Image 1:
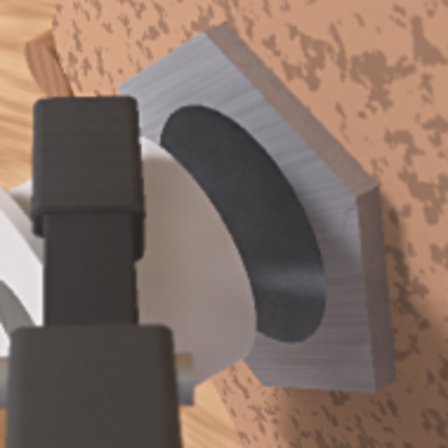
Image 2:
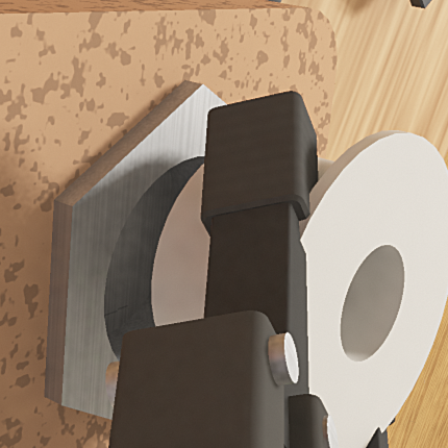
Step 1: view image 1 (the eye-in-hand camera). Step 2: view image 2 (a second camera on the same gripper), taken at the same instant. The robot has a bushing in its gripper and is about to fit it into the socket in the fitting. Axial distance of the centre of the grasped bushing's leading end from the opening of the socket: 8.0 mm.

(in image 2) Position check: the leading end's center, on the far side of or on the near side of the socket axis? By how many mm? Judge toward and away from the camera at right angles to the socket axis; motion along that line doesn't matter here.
near side, 1.2 mm

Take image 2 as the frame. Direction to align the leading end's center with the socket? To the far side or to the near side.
far side

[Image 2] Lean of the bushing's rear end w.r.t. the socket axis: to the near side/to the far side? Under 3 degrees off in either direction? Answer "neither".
neither
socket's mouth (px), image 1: (235,225)
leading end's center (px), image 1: (174,249)
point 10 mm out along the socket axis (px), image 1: (177,256)
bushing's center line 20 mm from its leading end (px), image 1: (54,315)
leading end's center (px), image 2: (231,256)
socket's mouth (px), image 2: (186,269)
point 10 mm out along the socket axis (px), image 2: (237,287)
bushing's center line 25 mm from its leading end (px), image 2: (372,303)
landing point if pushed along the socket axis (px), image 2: (191,242)
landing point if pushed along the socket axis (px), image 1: (219,225)
